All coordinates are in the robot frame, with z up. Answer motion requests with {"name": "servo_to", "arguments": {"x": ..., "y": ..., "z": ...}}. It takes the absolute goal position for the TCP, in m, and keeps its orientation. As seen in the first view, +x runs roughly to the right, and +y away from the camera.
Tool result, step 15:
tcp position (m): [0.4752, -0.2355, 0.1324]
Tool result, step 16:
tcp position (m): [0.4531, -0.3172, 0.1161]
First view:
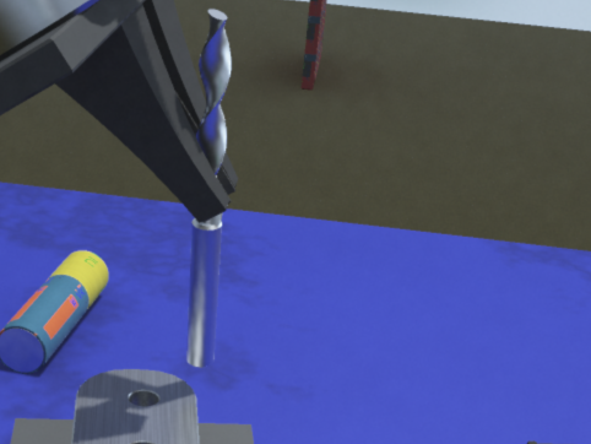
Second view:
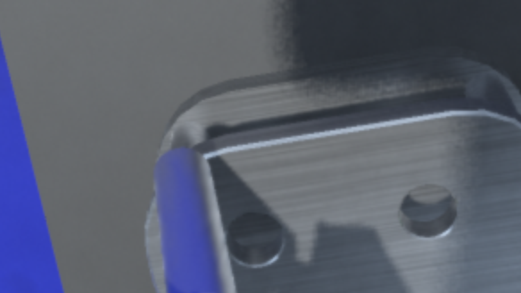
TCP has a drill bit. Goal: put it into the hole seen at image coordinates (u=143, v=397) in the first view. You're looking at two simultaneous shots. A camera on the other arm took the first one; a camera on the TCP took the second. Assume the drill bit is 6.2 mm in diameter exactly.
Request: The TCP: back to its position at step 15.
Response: {"name": "servo_to", "arguments": {"x": 0.4752, "y": -0.2355, "z": 0.1324}}
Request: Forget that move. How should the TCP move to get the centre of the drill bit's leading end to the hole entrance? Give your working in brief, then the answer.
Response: Now at [0.4531, -0.3172, 0.1161]
Move by [-0.0107, -0.0084, -0.0064]
x: 0.4531 - 0.0107 = 0.4424
y: -0.3172 - 0.0084 = -0.3256
z: 0.1161 - 0.0064 = 0.1097
So: {"name": "servo_to", "arguments": {"x": 0.4424, "y": -0.3256, "z": 0.1097}}
